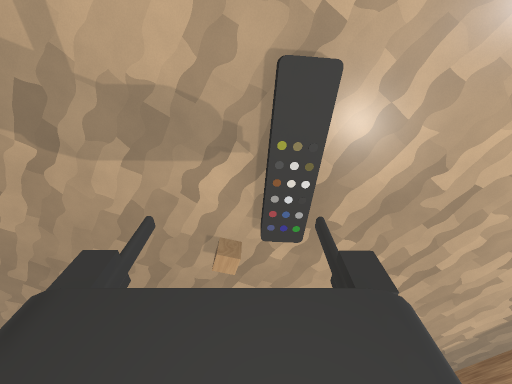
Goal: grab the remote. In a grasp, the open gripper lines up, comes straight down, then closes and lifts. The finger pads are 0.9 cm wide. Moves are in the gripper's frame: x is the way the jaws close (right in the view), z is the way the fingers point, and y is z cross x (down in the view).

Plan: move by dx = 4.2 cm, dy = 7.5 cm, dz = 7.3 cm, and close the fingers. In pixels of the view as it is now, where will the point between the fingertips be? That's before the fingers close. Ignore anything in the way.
(284, 234)

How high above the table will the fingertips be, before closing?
0.5 cm

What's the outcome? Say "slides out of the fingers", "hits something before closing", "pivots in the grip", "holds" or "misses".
slides out of the fingers
